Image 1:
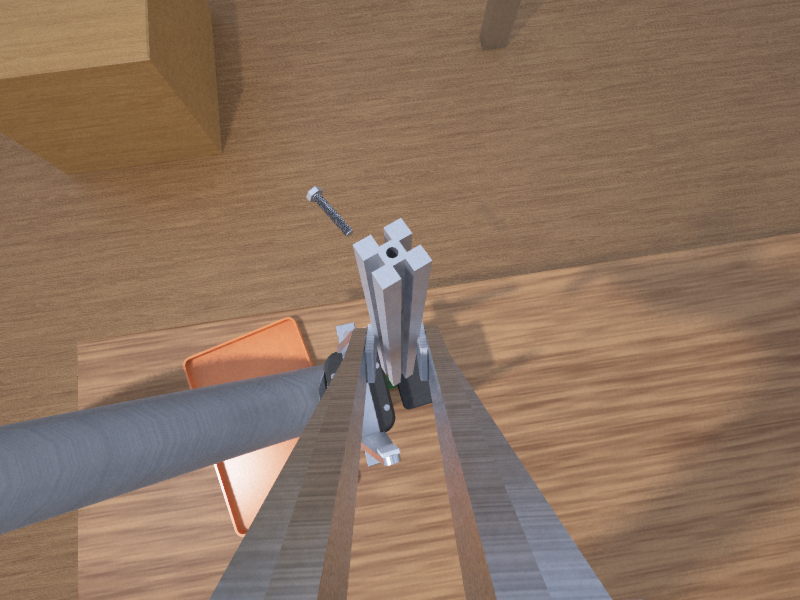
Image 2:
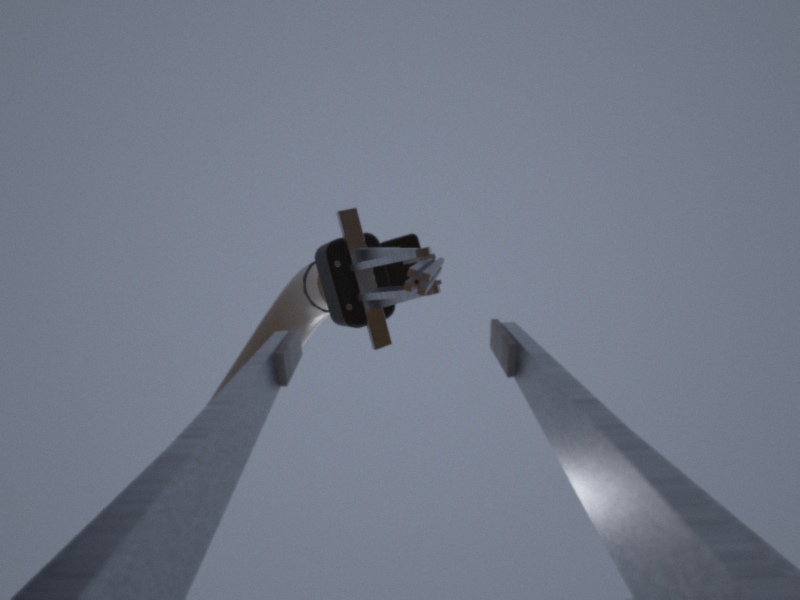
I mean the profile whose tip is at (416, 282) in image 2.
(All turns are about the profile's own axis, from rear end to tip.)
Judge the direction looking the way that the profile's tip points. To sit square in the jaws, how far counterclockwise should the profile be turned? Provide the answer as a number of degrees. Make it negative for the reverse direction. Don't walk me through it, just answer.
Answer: -30
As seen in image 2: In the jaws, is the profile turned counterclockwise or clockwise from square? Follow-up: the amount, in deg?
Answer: clockwise, 30°
